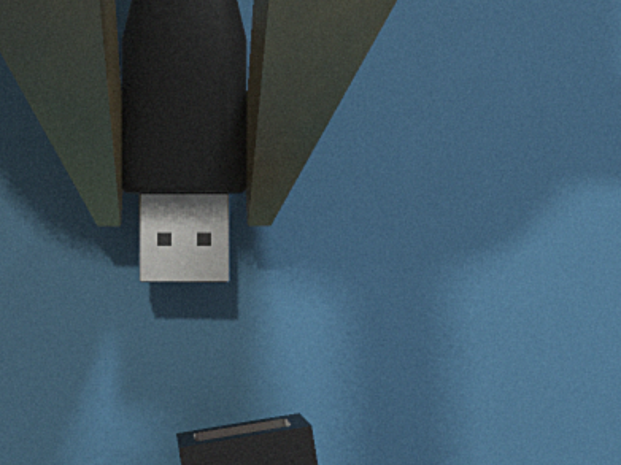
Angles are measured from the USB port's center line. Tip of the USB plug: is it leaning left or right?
Left.

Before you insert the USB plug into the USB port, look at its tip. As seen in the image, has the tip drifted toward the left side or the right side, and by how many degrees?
The left side, 9 degrees

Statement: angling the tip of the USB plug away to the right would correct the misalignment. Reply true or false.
true

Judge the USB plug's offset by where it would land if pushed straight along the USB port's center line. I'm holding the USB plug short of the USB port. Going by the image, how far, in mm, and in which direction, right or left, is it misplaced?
5 mm, left

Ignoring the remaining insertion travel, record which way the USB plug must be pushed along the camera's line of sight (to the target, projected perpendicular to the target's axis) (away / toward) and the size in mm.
Toward, 2 mm

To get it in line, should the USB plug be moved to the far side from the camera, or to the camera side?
To the camera side, 2 mm.

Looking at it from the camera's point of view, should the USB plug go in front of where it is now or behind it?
front
